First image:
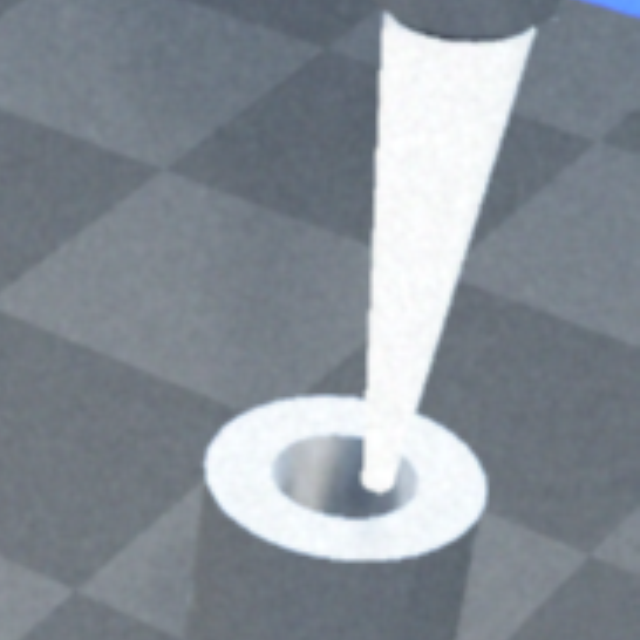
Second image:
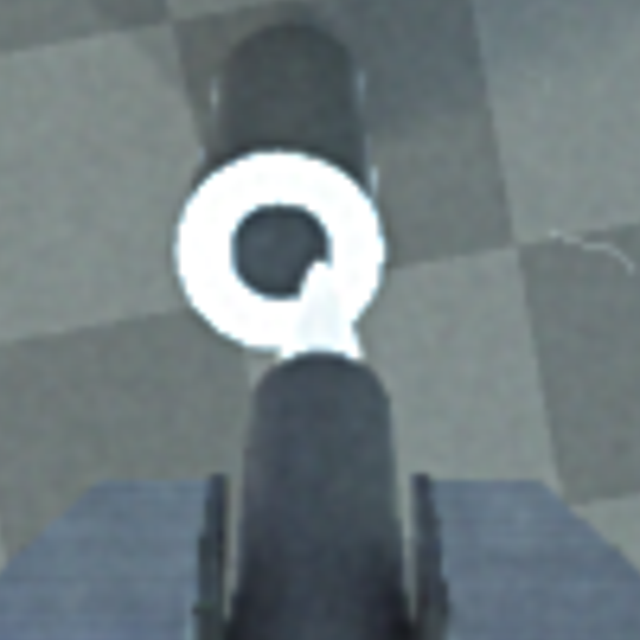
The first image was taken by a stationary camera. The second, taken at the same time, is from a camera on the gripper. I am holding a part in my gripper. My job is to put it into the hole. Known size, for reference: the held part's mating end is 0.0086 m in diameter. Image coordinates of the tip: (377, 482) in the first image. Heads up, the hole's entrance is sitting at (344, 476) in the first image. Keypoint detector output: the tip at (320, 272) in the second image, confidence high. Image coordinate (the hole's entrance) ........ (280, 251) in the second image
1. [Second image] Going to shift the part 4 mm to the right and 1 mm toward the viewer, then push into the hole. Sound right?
Not yet. That move goes the wrong way. Move the part 4 mm to the left and 1 mm toward the viewer. Then slide it straight in.
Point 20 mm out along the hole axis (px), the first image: (388, 216)
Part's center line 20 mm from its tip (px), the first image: (424, 216)
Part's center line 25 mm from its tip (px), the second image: (320, 370)
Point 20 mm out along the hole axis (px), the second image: (275, 324)
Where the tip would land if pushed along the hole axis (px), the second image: (320, 265)
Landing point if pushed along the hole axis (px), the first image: (373, 508)
